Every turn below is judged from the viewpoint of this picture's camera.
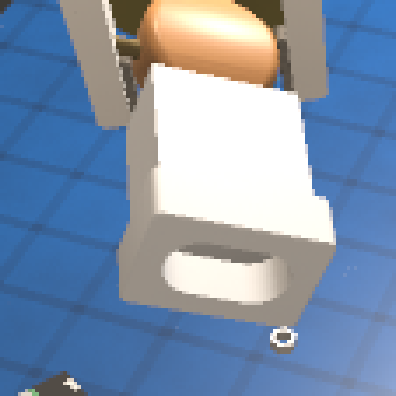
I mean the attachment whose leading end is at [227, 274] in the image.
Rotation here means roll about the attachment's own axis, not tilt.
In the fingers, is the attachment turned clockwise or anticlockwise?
clockwise
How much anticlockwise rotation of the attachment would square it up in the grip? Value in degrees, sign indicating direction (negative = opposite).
26
